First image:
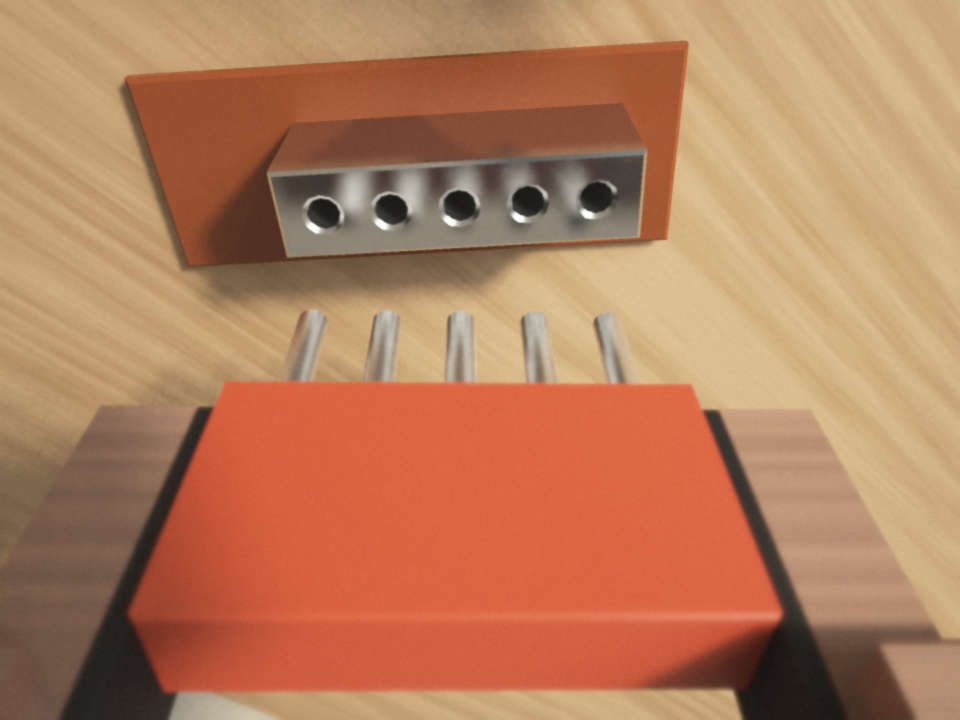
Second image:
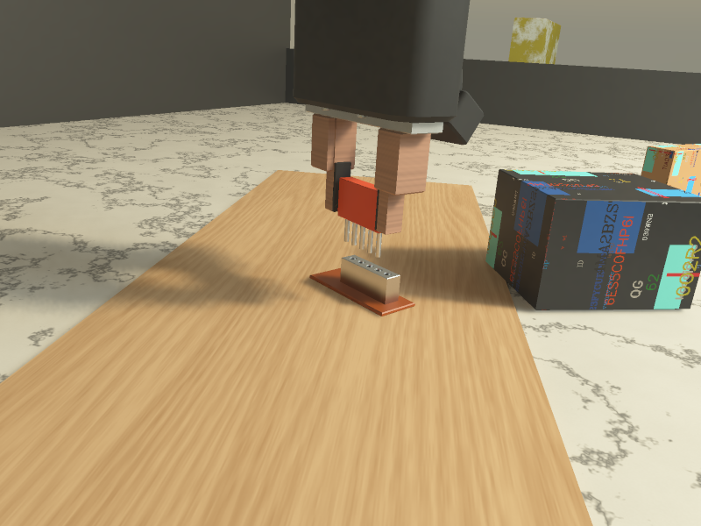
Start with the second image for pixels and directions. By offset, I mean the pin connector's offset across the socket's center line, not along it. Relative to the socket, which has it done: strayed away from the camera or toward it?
toward

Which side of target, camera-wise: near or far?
Near.

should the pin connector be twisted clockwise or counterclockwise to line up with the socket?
counterclockwise

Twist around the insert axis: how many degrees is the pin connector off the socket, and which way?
4°, clockwise

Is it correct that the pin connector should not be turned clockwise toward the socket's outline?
Yes

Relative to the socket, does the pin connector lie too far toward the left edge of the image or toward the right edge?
It lies too far toward the left edge.

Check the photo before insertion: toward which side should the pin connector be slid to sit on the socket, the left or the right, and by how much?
The right, 6 mm

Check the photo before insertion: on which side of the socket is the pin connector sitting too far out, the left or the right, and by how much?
The left, 6 mm
